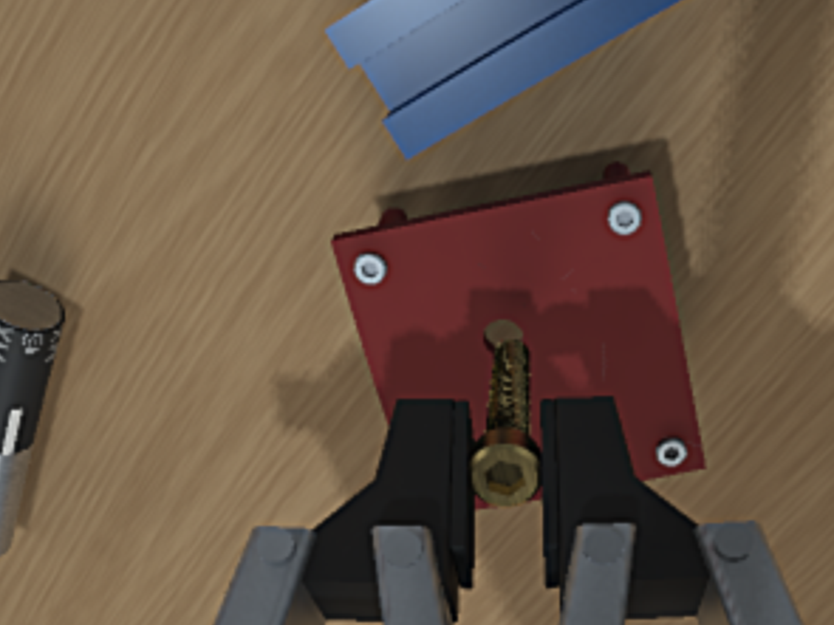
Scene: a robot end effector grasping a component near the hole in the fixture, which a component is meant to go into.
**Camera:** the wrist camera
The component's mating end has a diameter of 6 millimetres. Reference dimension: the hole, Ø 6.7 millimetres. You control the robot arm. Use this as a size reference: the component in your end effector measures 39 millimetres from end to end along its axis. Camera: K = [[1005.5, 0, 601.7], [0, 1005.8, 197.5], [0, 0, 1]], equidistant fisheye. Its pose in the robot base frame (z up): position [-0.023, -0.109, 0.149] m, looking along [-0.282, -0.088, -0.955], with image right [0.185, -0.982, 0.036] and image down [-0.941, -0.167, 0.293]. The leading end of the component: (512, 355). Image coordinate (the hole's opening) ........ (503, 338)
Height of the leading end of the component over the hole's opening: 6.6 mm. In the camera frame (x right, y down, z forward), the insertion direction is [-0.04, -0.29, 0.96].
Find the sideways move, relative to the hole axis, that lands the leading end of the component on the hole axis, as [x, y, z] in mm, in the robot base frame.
[-0.5, 1.8, 0.0]
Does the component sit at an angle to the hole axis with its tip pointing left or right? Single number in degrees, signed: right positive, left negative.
-1
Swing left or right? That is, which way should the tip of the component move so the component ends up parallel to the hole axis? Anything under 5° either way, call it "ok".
ok
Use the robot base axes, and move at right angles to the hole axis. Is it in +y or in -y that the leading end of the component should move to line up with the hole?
+y
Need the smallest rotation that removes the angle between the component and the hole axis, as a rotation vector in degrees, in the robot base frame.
[-1, -3, 0]
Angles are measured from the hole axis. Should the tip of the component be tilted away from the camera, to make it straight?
No
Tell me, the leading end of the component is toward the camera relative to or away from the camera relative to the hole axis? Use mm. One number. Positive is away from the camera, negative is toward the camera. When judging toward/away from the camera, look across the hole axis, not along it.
-0.4
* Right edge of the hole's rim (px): (523, 340)
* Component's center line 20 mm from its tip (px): (508, 411)
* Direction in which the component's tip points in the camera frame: [-0.06, -0.25, 0.97]
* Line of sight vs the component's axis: 23°
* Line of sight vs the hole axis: 25°
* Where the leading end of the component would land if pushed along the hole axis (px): (514, 337)
